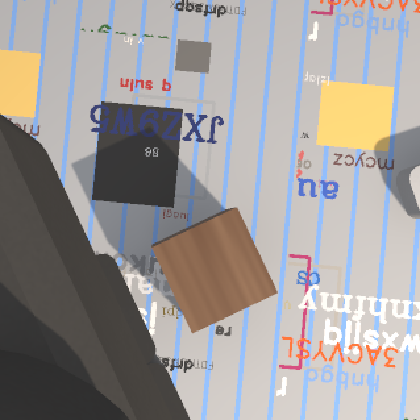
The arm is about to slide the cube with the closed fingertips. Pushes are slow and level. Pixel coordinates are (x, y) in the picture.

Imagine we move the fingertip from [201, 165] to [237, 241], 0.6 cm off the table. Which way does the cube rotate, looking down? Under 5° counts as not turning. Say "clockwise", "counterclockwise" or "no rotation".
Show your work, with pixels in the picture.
In the picture, it goes mostly down.
The center of mass is at [210, 266].
The push's line passes right of the center of mass.
Pushing down, right of the center of mass, turns it clockwise.
Answer: clockwise
